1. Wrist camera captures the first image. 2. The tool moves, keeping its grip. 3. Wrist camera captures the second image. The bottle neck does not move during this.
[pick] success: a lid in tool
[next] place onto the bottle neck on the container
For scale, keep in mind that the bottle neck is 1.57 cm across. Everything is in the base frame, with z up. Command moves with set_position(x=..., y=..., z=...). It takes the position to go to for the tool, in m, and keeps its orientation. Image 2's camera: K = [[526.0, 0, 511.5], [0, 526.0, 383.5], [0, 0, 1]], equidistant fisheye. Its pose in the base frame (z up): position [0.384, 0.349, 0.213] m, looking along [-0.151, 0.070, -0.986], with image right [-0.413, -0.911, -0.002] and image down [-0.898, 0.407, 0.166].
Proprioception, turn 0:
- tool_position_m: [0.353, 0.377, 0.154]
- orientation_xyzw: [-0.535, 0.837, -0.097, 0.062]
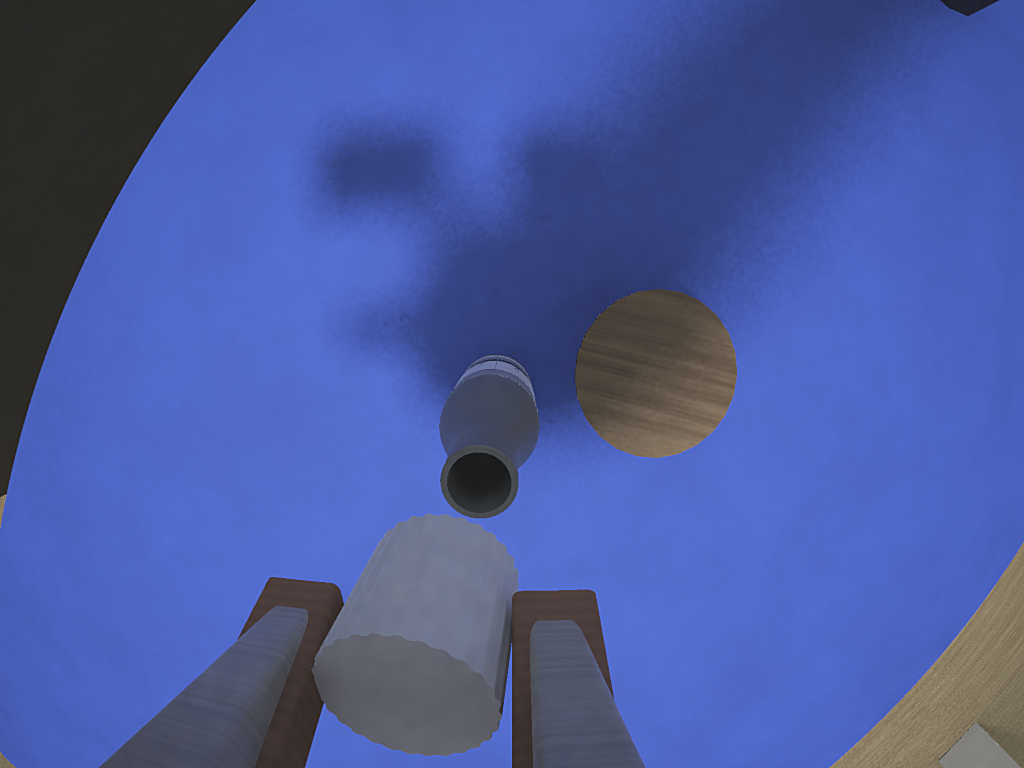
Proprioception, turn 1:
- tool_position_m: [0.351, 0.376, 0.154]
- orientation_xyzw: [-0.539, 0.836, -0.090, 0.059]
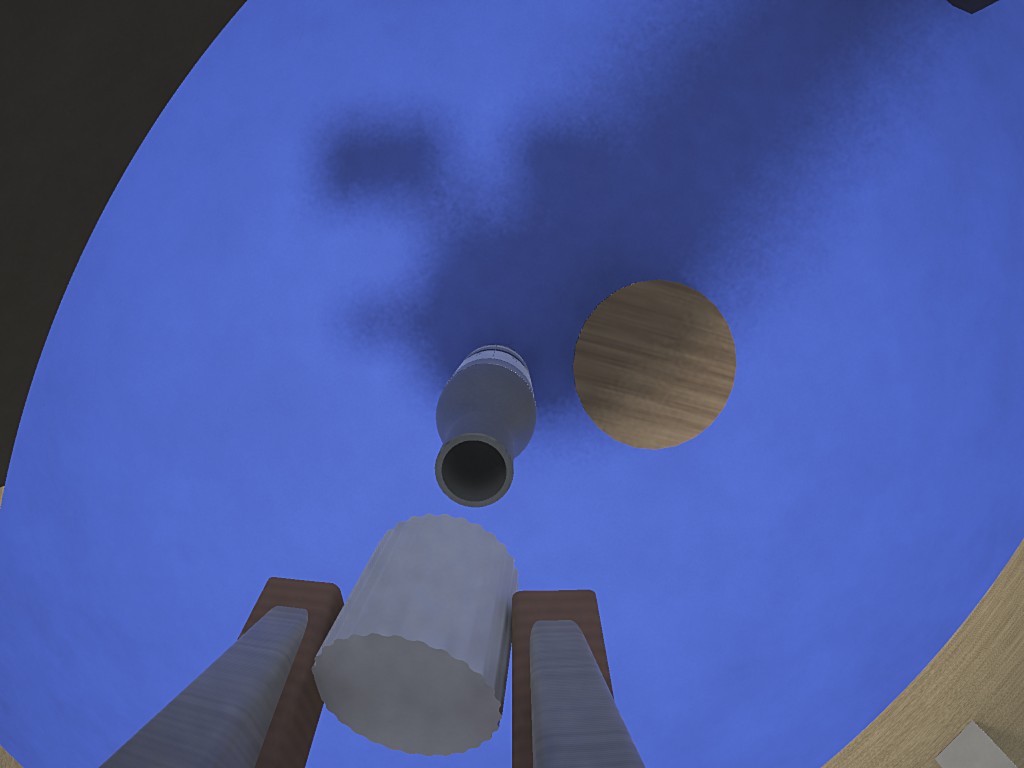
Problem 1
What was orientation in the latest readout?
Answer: [-0.539, 0.836, -0.090, 0.059]
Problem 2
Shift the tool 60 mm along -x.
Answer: set_position(x=0.291, y=0.376, z=0.154)
